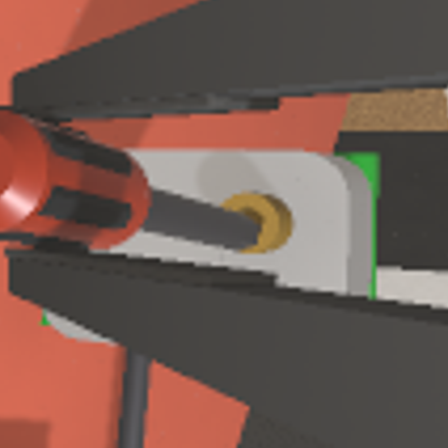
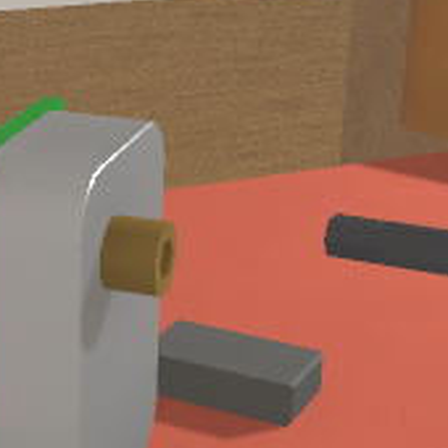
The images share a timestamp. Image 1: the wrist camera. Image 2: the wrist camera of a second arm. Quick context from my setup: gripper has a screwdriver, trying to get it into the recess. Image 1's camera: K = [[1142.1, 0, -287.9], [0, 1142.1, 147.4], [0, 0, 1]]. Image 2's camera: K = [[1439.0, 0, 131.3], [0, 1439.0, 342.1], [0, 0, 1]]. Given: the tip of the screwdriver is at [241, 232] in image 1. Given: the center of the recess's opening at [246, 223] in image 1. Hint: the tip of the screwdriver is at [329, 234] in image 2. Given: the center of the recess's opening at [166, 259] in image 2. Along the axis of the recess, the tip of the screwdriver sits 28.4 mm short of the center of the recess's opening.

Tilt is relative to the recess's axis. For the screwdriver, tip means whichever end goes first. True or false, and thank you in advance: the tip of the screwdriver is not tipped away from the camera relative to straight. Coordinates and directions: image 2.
False
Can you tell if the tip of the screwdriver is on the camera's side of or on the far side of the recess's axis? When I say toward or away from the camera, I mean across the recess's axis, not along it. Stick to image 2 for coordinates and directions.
Camera's side
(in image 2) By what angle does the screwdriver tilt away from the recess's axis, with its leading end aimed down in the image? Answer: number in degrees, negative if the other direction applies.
-2
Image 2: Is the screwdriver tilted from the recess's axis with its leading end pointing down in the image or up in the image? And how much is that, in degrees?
Up, 2°
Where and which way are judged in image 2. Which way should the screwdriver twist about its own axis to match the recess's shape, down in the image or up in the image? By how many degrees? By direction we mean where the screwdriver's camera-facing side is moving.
Hard to tell from this view: somewhere between 11° up and 17° down. A closer look or another angle would help.
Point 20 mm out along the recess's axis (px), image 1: [214, 223]
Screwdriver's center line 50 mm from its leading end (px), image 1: [143, 208]
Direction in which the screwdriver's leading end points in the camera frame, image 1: [0.67, 0.14, 0.73]
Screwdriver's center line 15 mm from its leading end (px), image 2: [416, 247]
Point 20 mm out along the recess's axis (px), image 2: [276, 274]
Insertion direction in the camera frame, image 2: [-0.95, -0.15, 0.27]
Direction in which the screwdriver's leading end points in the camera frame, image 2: [-0.92, -0.18, 0.35]
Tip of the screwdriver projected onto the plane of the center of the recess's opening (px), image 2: [169, 213]
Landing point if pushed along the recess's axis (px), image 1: [285, 231]
